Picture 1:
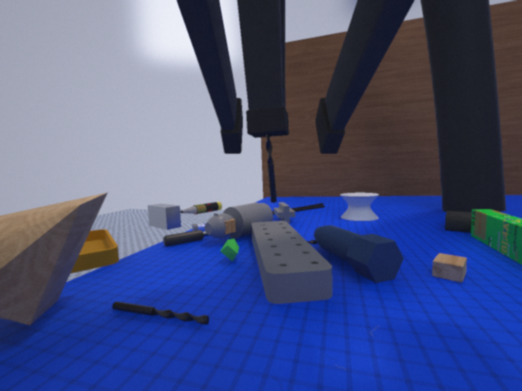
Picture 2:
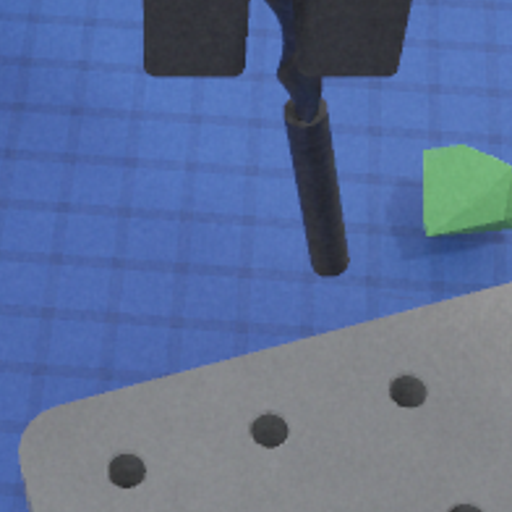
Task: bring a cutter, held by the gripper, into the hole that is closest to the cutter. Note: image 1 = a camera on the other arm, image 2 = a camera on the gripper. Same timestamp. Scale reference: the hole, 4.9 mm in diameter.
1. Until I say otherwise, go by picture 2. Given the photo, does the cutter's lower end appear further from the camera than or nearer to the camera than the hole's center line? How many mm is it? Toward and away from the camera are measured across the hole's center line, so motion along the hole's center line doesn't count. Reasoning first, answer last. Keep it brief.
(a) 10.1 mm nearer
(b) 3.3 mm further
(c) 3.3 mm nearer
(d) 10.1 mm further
Picture 2: bottom at (330, 263), hole at (269, 429)
Picture 1: bottom at (273, 201), hole at (277, 254)
Let g be the gap along the axis, d the offset away from picture 2's camera, and s the offset to the right in picture 2
s ≈ 4.0 mm
In picture 2 it looks 19.2 mm out along the axis: 0.46 g + 0.89 d - 0.02 s = 19.2
In picture 1 it looks 35.3 mm out along the axis: 0.95 g + 0.1 d + 0.3 s = 35.3
Solving: g = 35.5 mm, d = 3.3 mm
=> b
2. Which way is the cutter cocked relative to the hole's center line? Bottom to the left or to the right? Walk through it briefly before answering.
Bottom at (330, 263)
30 mm back along its center line: (301, 84)
If it were straight, that would be at (362, 86)
The difference has a component of 60.5 px to the left
At about 10.61 px/mm, that's 60.5 / 10.61 = 5.7 mm
Its upper end leans asin(5.7 / 30) = 11° that way, so its bottom points to the right
=> Right
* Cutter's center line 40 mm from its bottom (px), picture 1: (268, 143)
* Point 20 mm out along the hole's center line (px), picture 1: (276, 225)
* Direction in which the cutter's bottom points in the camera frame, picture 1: [0.10, 0.96, 0.28]
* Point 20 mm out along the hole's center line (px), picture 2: (280, 352)
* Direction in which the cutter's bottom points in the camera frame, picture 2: [0.19, 0.53, 0.83]
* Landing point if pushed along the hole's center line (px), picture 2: (303, 413)
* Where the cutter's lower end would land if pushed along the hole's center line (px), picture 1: (275, 252)
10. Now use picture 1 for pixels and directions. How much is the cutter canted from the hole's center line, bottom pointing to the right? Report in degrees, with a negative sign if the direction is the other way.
3
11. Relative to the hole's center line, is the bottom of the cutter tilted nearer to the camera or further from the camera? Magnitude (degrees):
Further, 11 deg
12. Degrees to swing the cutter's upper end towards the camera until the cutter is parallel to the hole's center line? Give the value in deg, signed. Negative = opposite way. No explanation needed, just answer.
-11
